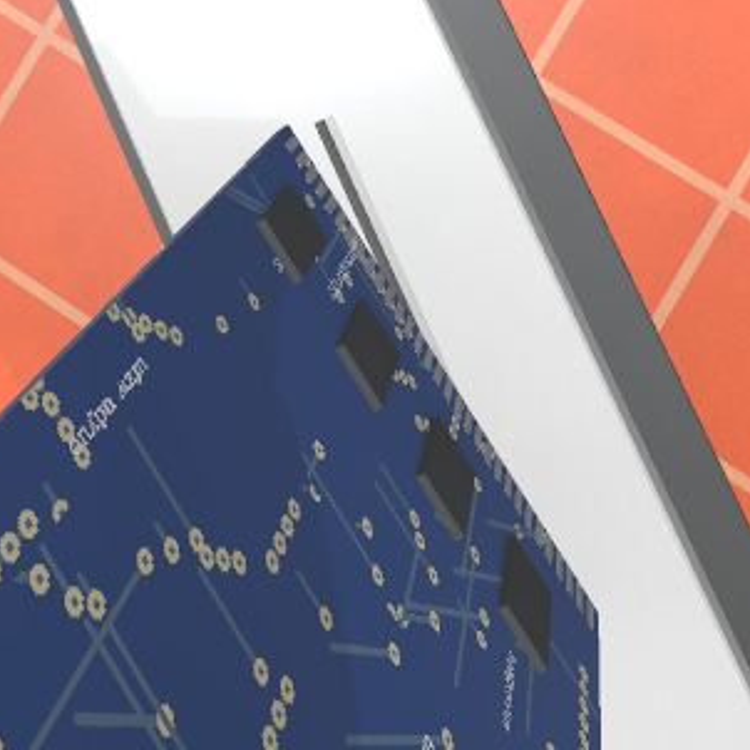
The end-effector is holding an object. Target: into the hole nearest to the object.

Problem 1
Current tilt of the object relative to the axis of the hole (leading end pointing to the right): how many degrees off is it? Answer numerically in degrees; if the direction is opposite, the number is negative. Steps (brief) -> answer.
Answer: Leading end at (434, 365)
30 mm back along its center line: (383, 555)
If it were straight, that would be at (420, 524)
The difference has a component of 35.0 px to the left
At about 11.91 px/mm, that's 35.0 / 11.91 = 2.9 mm
Its tail end leans asin(2.9 / 30) = 6° that way, so its leading end points to the right
Answer: 6

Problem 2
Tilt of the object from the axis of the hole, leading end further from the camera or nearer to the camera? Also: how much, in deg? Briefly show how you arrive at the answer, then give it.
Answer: If it were straight, the object would be seen about 24° from end-on
It's seen about 30° from end-on
Its tail end leans 30 - 24 = 6° further from the camera, so its leading end points nearer to the camera
Answer: Nearer, 6°

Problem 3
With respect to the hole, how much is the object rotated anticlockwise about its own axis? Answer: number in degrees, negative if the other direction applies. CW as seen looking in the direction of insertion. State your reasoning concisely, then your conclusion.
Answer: Across its leading end, its midline runs from (288, 135) to (586, 605)
Matched to the hole, that would run from (319, 118) to (553, 619)
So it's rolled about 8° anticlockwise
Answer: 8

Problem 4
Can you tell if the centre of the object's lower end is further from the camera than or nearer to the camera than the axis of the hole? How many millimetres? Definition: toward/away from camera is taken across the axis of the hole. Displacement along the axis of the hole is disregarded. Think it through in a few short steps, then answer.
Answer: Leading end at (434, 365), hole at (441, 379)
Gap along the axis ≈ 0.9 mm
Pushed straight in, it lands at (435, 362)
Its miss has a component of 16.6 px nearer to the camera
Scale that way ≈ 8.96 px/mm
Offset = 16.6 / 8.96 = 1.9 mm
Answer: Nearer, 1.9 mm
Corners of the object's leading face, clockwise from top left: (282, 138), (293, 131), (592, 602), (580, 608)
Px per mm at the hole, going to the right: 8.8
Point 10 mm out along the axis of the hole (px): (438, 423)
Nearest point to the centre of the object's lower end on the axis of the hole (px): (441, 383)
